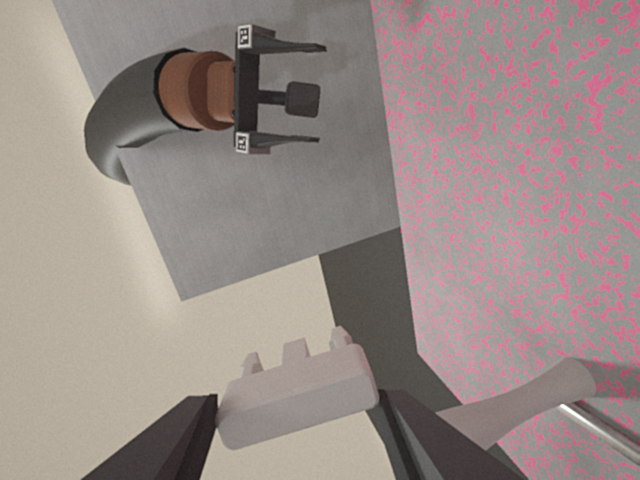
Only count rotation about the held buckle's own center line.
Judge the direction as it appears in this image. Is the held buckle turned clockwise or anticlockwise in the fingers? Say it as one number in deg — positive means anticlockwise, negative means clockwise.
17
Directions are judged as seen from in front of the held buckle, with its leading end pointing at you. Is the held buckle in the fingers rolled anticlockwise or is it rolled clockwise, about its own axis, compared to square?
clockwise
